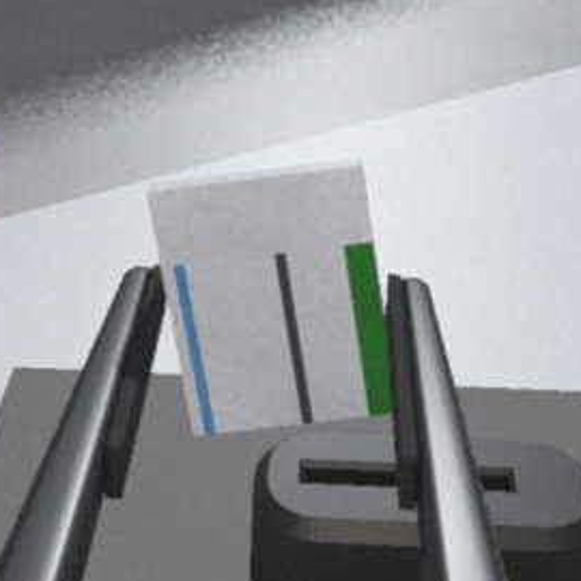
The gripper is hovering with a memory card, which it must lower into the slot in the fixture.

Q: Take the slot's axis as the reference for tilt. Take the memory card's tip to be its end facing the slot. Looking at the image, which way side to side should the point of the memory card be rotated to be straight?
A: Left

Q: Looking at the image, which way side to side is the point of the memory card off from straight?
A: Right

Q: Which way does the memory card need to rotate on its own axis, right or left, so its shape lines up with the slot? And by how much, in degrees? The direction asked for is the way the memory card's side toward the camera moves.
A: 0 degrees

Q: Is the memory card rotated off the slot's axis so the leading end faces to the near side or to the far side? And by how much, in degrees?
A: 1 degree to the far side

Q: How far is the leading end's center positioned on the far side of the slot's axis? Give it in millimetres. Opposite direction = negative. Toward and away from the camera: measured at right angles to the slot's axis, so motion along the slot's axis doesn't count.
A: -3.6

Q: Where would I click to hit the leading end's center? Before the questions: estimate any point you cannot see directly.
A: (296, 420)

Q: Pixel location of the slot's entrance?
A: (407, 475)

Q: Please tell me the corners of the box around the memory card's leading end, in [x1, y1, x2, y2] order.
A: [193, 402, 398, 437]

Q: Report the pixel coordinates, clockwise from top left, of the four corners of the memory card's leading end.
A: (195, 425), (397, 402), (398, 414), (193, 437)

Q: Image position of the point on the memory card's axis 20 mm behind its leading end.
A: (270, 270)

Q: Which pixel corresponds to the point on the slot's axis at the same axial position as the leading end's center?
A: (411, 409)

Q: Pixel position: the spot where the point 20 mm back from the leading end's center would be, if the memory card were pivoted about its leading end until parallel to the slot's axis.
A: (303, 268)

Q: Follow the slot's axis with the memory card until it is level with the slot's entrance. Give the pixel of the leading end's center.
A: (292, 487)
